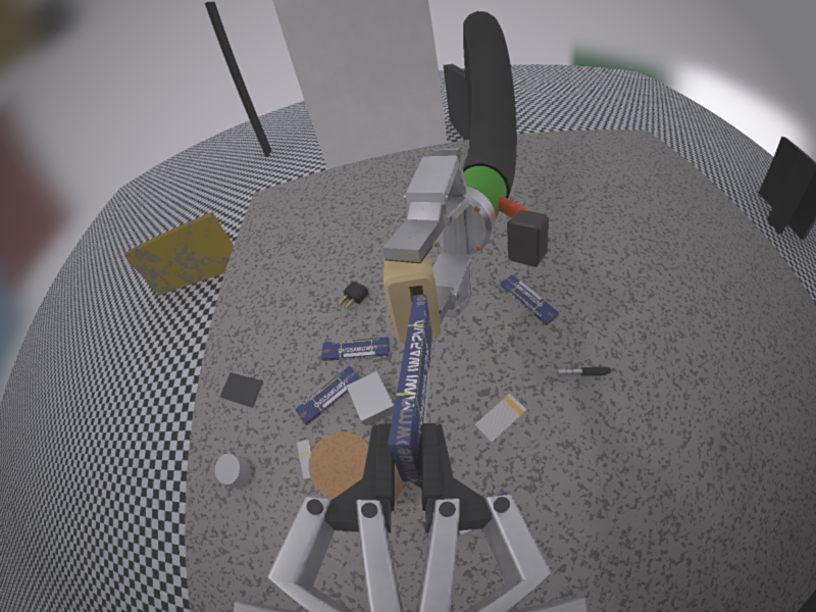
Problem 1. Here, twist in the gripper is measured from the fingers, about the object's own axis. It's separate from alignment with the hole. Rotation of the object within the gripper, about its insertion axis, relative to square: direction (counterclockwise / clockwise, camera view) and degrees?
counterclockwise, 9°
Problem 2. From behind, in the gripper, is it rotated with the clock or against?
against
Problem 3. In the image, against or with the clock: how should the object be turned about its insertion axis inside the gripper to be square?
with the clock
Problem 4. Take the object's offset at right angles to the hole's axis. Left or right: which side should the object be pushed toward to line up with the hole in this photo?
left
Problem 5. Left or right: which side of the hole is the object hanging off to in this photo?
right
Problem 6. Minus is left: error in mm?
1.6 mm
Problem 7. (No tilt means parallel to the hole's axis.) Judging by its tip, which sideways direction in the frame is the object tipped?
Right
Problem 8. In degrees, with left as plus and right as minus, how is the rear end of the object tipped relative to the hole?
+8°
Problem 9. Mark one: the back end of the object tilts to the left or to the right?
left
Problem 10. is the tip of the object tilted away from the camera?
yes
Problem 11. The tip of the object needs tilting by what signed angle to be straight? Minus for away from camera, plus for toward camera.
+7°
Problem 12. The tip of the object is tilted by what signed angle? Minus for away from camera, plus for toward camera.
-7°
